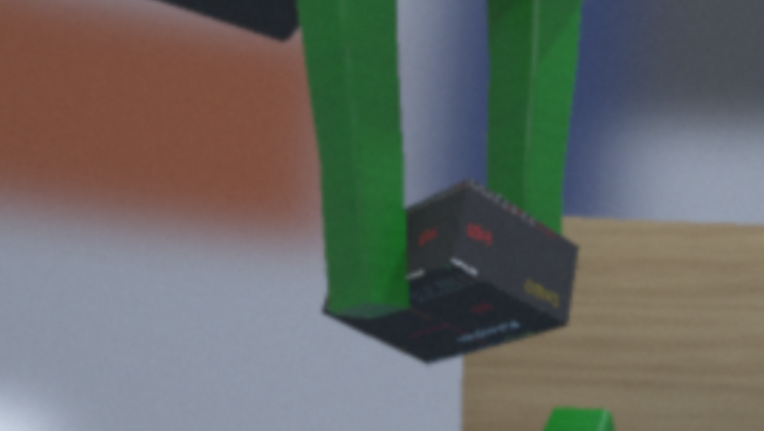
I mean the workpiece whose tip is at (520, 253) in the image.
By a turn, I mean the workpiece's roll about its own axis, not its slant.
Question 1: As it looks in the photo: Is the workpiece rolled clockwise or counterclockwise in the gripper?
Clockwise

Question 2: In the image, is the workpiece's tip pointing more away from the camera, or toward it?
Toward

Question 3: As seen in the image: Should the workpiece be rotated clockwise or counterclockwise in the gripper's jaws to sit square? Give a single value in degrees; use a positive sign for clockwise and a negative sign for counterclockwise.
-20
